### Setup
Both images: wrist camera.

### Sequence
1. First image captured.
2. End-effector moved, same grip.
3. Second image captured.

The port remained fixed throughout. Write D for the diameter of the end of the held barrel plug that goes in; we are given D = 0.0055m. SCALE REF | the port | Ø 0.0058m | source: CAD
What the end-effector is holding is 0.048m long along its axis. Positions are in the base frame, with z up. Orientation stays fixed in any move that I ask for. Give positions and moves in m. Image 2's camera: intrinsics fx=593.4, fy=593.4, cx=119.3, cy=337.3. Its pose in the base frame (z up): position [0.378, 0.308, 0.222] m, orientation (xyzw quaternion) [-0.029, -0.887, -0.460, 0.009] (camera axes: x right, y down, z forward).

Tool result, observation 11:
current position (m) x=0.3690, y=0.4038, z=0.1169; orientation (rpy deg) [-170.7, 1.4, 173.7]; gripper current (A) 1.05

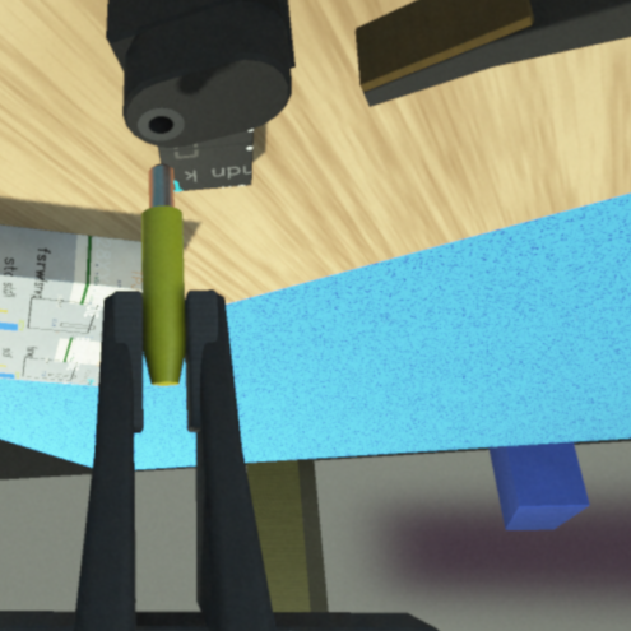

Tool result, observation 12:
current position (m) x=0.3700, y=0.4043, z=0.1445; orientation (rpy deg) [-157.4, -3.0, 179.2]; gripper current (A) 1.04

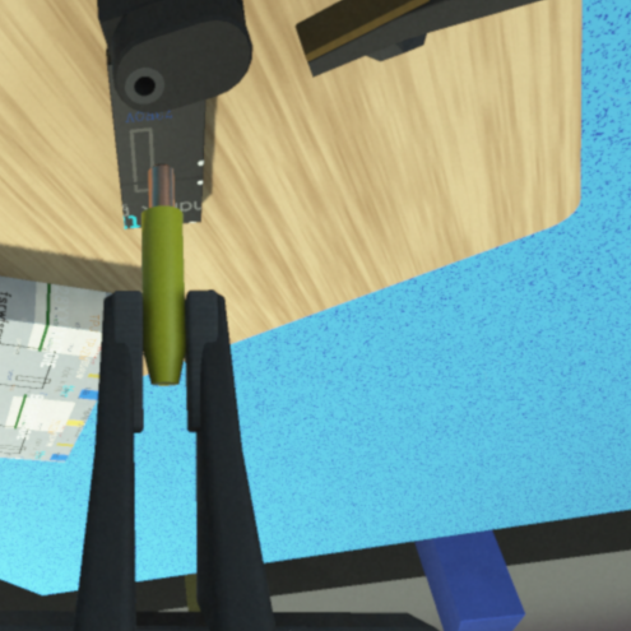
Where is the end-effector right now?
x=0.3700, y=0.4043, z=0.1445
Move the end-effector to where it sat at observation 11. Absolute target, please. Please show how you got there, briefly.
Now at x=0.3700, y=0.4043, z=0.1445
Move by x=-0.0010, y=-0.0005, z=-0.0276
x: 0.3700 - 0.0010 = 0.3690
y: 0.4043 - 0.0005 = 0.4038
z: 0.1445 - 0.0276 = 0.1169
=> x=0.3690, y=0.4038, z=0.1169
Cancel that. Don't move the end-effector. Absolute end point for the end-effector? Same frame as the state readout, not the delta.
x=0.3700, y=0.4043, z=0.1445
